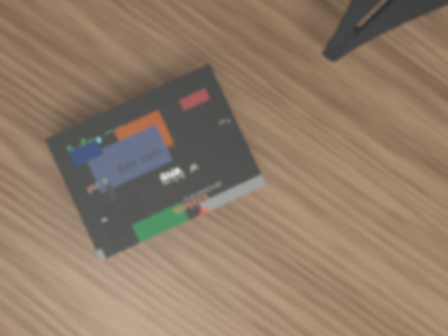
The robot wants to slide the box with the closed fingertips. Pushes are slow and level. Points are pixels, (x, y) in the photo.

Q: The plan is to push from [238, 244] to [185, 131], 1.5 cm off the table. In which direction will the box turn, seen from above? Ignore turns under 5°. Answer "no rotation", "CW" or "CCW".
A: CCW
